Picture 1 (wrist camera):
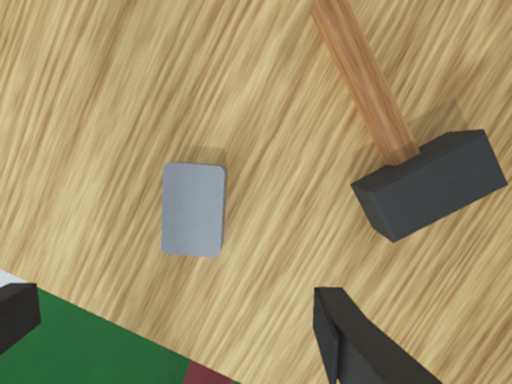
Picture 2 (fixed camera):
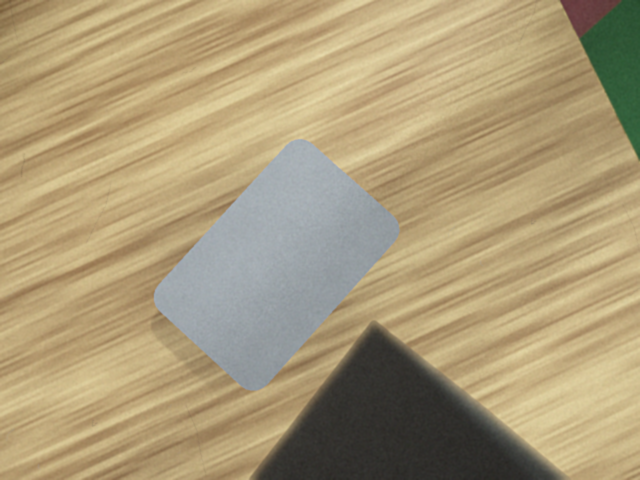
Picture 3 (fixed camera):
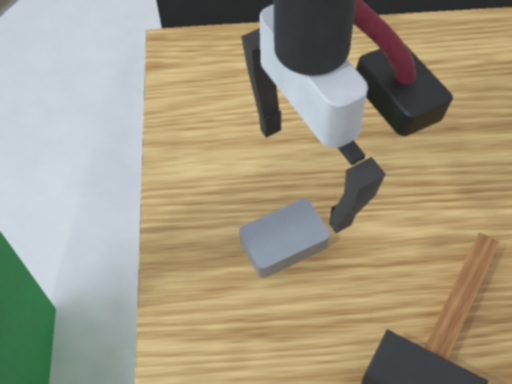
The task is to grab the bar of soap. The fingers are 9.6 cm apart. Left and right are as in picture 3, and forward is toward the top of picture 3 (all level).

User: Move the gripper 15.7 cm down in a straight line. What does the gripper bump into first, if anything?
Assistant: The bar of soap
